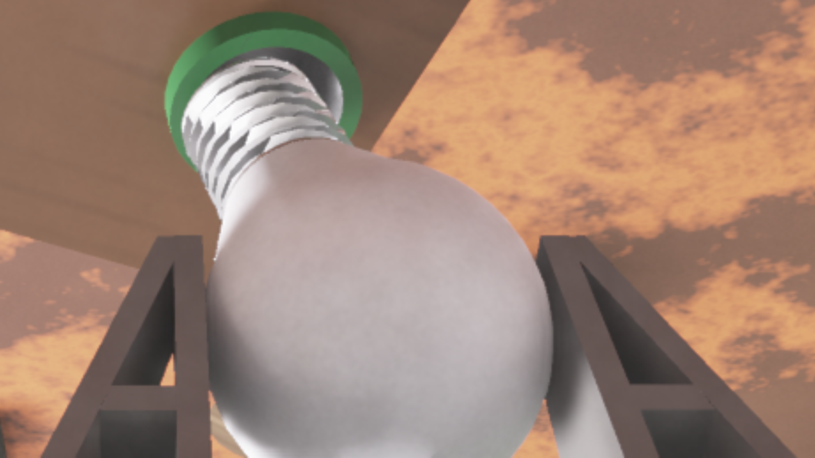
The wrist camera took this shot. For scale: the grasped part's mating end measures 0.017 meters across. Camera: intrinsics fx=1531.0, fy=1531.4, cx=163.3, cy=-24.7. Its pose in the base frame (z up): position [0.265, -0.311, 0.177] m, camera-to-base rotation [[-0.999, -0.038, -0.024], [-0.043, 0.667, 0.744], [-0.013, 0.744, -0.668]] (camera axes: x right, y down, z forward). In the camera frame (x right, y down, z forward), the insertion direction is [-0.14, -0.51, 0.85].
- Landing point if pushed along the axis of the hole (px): (245, 107)
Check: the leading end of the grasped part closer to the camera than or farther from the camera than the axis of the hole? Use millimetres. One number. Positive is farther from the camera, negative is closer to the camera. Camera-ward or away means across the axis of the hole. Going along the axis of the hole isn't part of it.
-1.6
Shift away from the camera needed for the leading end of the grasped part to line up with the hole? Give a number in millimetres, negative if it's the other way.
1.6
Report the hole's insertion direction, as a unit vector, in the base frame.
[0.14, 0.29, -0.95]
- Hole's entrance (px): (266, 111)
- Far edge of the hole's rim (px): (284, 168)
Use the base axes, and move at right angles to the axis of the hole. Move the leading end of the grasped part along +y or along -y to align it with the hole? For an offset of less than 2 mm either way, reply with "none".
none
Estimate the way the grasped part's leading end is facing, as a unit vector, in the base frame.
[0.29, 0.29, -0.91]
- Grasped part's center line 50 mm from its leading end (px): (429, 427)
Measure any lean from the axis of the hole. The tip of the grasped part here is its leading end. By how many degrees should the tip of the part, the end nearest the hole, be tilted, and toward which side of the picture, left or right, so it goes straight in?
8° to the right
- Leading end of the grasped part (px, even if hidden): (247, 113)
